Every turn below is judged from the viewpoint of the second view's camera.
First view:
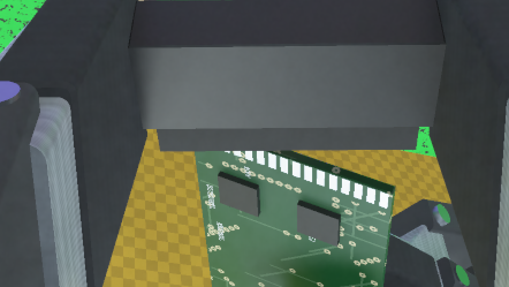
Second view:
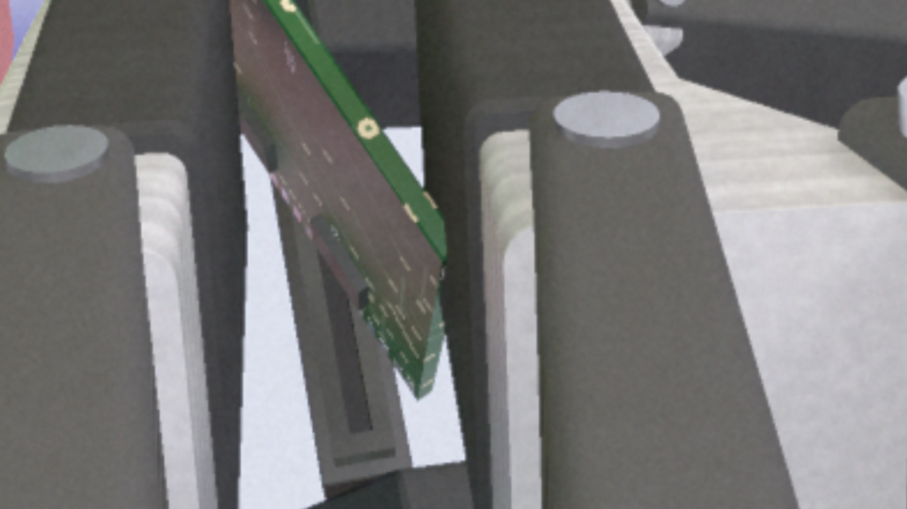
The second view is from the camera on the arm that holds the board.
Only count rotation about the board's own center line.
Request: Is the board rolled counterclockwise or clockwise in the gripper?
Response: counterclockwise
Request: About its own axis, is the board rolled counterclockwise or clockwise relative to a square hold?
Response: counterclockwise
